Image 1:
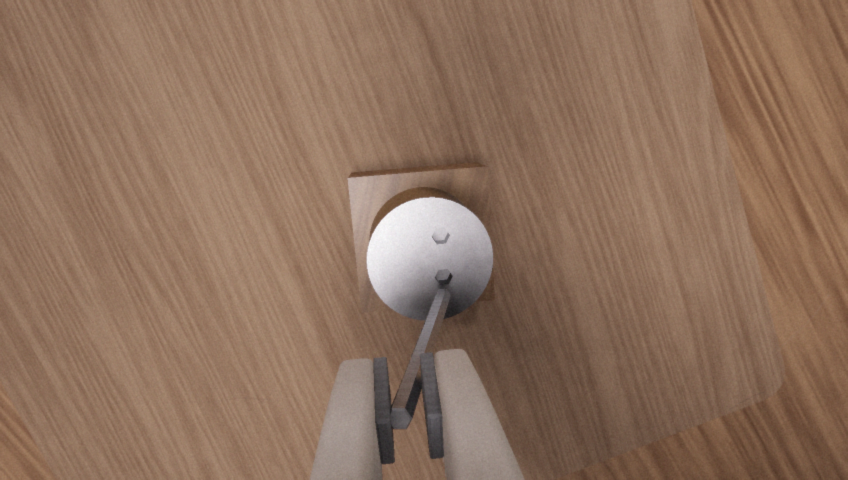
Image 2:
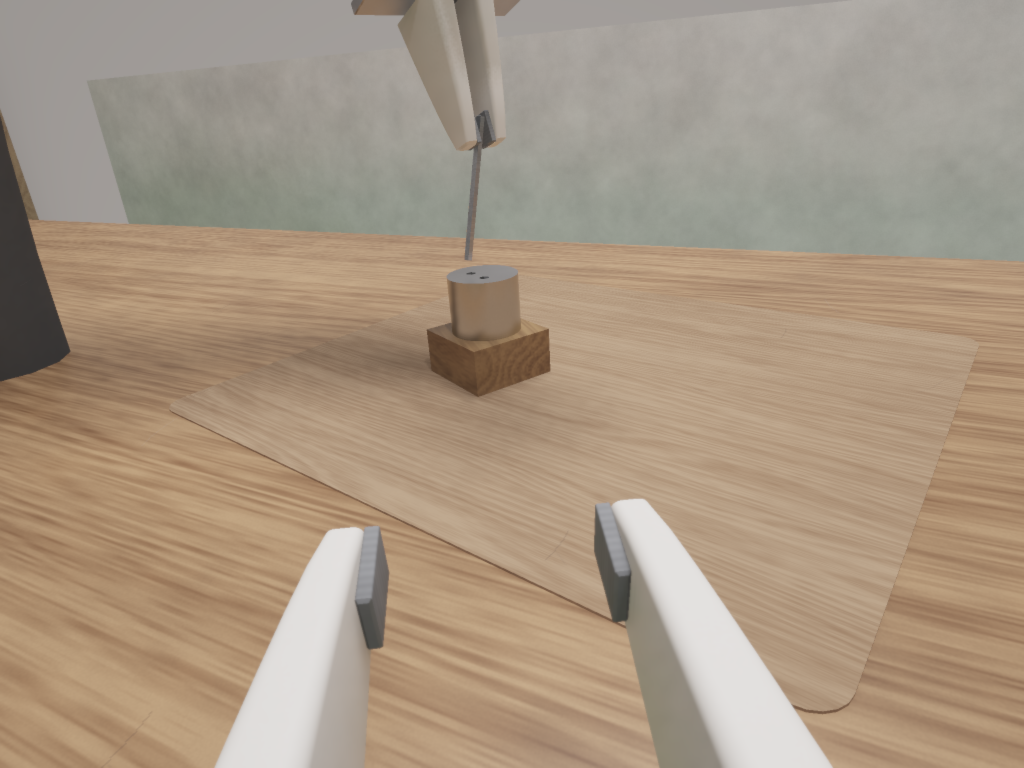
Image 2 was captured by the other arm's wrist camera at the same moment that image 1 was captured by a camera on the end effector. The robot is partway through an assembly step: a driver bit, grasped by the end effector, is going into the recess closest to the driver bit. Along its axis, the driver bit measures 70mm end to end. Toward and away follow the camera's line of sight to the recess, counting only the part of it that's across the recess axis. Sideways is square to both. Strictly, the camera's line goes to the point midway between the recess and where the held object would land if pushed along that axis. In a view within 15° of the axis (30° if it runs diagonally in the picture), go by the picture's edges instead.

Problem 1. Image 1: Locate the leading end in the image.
(442, 295)

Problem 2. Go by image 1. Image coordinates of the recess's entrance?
(443, 276)

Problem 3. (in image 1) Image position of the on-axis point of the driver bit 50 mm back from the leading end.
(416, 369)

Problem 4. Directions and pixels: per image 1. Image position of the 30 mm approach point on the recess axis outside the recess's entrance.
(456, 308)

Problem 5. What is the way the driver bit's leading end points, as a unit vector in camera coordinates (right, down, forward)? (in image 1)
[0.14, -0.21, 0.97]

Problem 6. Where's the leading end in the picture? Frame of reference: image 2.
(468, 260)

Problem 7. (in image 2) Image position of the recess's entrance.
(470, 273)

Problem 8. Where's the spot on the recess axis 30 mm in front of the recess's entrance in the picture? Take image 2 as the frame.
(465, 214)

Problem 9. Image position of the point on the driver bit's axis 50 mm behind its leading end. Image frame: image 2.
(476, 158)

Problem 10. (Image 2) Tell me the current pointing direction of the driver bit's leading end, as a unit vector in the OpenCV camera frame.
[-0.11, 0.95, 0.29]

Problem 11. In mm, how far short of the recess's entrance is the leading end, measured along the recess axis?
6.2 mm

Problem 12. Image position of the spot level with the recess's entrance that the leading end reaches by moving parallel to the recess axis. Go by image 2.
(469, 271)

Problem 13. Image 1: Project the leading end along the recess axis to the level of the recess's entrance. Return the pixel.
(440, 289)

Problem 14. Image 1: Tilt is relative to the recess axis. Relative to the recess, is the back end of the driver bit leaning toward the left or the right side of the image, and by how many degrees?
Toward the left side, 11 degrees

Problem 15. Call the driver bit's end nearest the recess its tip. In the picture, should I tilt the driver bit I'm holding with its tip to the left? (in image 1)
Yes

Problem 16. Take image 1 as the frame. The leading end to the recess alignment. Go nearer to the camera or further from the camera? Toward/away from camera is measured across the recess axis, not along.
nearer

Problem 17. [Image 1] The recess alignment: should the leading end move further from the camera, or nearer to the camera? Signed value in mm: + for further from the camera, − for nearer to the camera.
-3.1

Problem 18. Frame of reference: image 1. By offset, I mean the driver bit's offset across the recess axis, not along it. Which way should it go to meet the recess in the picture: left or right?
Right

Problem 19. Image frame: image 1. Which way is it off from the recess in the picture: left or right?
Left

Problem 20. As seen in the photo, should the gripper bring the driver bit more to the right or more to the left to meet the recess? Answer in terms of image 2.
It should bring it more to the right.

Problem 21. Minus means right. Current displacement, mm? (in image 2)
0.9 mm

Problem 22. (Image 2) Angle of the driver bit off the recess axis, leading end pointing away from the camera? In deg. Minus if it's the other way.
-6

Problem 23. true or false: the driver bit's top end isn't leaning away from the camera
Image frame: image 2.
false
